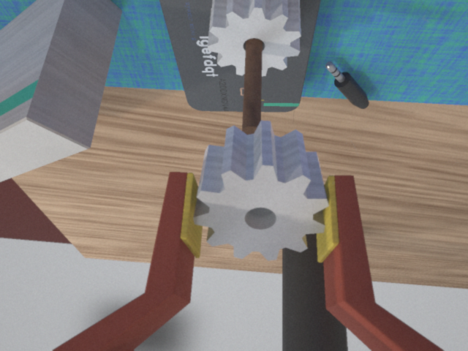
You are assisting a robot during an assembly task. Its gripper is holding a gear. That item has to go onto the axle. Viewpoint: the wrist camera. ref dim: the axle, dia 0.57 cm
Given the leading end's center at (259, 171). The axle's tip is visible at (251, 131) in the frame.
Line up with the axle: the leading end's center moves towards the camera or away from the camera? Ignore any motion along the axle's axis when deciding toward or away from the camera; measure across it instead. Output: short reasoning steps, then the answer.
Leading end at (259, 171), axle at (251, 131)
Gap along the axis ≈ 15.5 mm
Pushed straight on, it lands at (260, 122)
Its miss has a component of 9.1 px towards the camera
Scale that way ≈ 1.78 px/mm
Offset = 9.1 / 1.78 = 5.1 mm
So: away
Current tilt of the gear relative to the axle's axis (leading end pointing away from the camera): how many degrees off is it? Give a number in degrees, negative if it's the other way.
27
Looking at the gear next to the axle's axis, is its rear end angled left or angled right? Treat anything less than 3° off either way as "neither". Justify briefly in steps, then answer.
Leading end at (259, 171)
10 mm back along its center line: (260, 195)
If it were straight, that would be at (259, 205)
The difference has a component of 0.6 px right
At about 3.91 px/mm, that's 0.6 / 3.91 = 0.2 mm
Its rear end leans asin(0.2 / 10) = 1° that way, so its leading end points left
So: neither
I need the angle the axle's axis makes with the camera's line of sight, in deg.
59
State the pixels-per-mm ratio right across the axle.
3.3
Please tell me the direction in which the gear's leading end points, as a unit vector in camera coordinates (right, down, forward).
[0.05, -0.64, 0.77]
